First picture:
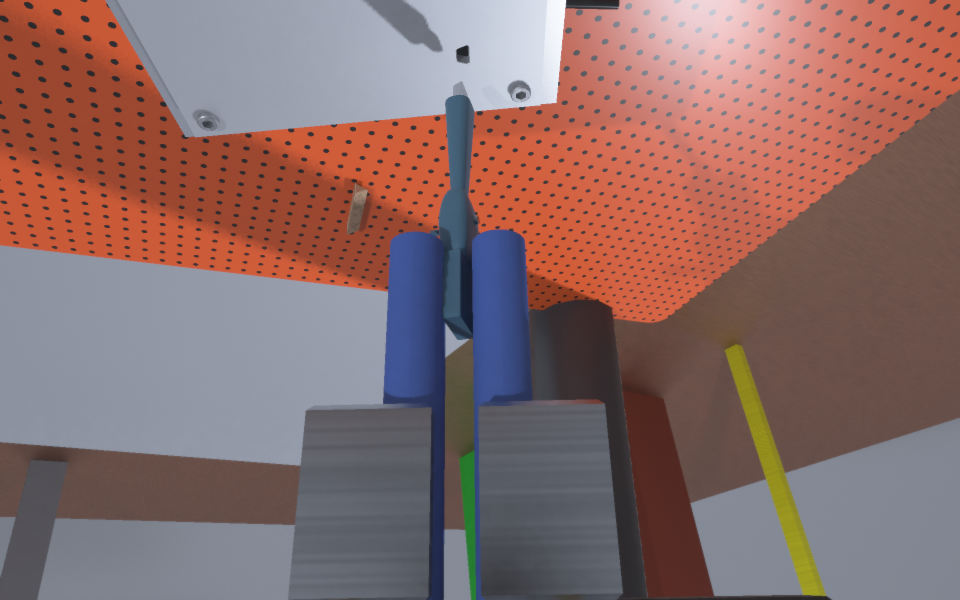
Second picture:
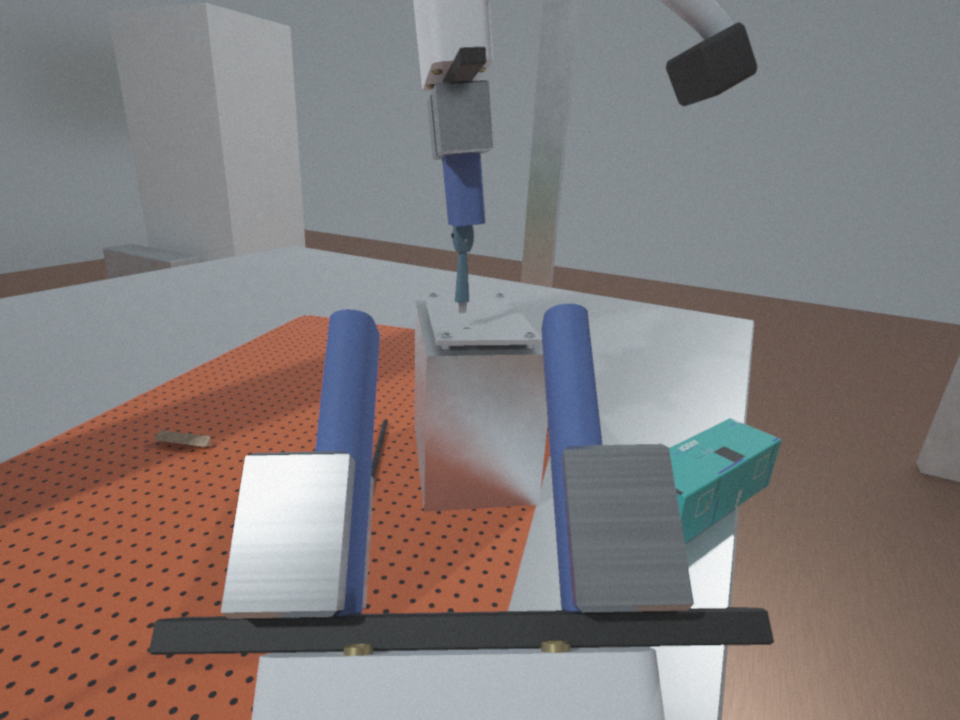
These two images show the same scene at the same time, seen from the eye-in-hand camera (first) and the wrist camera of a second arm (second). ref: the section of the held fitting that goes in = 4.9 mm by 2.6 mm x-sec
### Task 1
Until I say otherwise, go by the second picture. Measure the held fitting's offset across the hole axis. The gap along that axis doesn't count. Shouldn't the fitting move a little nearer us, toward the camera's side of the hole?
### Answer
Yes
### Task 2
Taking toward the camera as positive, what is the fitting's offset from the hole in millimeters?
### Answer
-1 mm
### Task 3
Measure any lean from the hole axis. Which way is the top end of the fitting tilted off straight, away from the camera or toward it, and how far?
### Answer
Away from the camera, 5 degrees
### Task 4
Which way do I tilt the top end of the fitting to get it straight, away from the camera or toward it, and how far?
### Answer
Toward the camera, 5 degrees
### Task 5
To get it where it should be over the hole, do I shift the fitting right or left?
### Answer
right
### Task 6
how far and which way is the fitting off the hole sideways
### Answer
3 mm left
